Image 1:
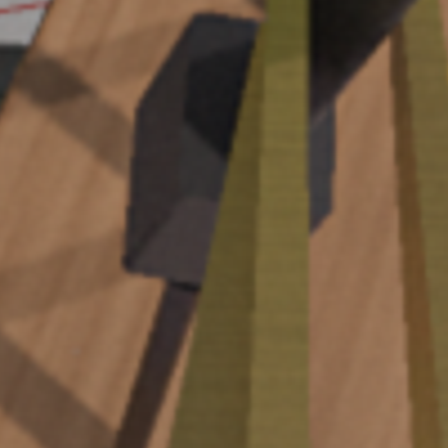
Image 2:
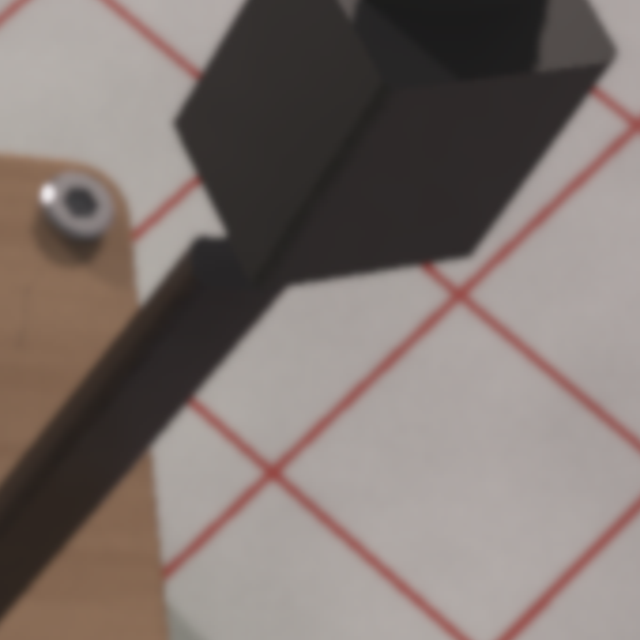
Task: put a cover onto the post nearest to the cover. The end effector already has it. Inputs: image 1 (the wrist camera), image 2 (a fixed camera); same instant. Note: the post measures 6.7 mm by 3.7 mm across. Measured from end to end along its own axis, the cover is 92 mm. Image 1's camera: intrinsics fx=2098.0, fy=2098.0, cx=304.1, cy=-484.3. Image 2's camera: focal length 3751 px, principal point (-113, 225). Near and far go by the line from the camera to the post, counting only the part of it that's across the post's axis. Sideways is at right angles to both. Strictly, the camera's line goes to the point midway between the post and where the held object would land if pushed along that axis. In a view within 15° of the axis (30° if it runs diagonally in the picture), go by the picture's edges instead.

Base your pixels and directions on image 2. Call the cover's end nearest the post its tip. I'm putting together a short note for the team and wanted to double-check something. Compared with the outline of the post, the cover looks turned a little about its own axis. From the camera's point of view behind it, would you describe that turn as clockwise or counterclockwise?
Counterclockwise
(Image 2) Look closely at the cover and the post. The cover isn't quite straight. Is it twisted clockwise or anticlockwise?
anticlockwise
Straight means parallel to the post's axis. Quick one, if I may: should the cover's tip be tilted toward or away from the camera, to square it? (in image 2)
Away
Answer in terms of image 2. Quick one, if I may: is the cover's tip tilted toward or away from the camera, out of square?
Toward
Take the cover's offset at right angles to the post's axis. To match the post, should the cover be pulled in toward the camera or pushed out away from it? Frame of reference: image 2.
Pushed out
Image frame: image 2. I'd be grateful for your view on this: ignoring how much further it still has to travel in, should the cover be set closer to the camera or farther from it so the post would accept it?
farther
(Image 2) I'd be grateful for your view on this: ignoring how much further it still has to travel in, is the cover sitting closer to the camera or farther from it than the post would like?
closer
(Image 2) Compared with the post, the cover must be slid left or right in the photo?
Left
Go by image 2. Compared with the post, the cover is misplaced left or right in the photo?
Right
